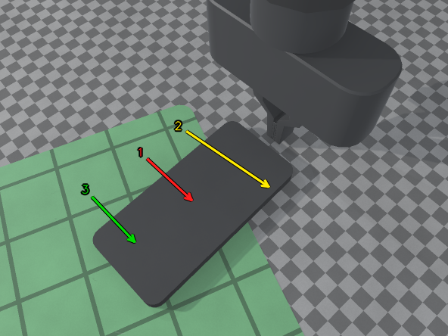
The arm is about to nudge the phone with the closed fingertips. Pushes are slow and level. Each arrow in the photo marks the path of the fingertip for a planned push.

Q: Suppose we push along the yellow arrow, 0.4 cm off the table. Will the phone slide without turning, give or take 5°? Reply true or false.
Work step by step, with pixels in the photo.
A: The push goes from (187, 131) to (268, 186).
In the photo, it goes mostly right.
The center of mass is at (197, 204).
The push's line passes above the center of mass.
Pushing right, above the center of mass, turns it clockwise.
Answer: false
